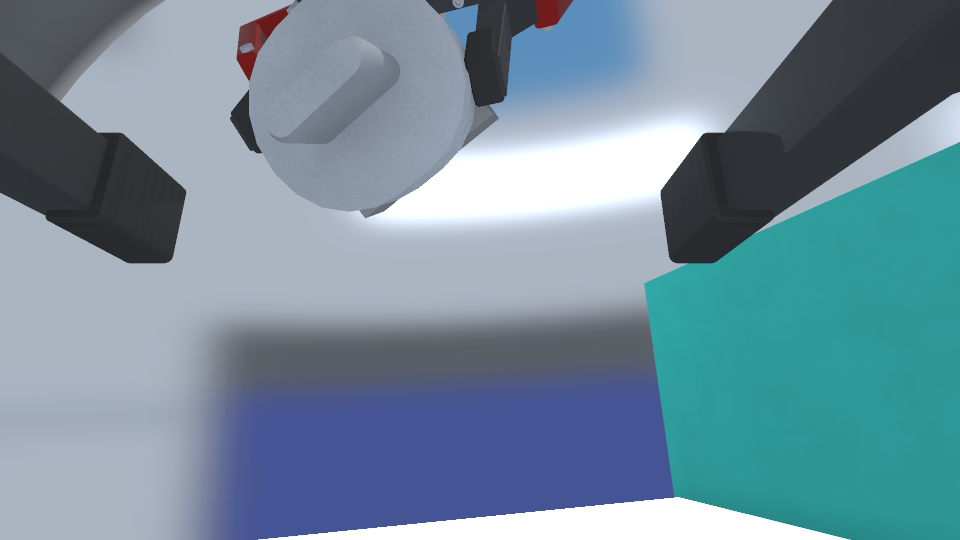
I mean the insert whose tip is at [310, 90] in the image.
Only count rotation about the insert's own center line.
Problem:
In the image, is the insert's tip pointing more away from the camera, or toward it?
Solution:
toward
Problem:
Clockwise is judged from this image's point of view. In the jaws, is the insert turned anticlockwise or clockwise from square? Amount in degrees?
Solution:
anticlockwise, 27°
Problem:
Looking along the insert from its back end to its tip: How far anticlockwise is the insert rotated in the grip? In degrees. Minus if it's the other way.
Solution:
-27
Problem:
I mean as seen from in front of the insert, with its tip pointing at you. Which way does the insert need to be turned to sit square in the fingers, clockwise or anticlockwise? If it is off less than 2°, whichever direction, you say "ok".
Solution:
clockwise
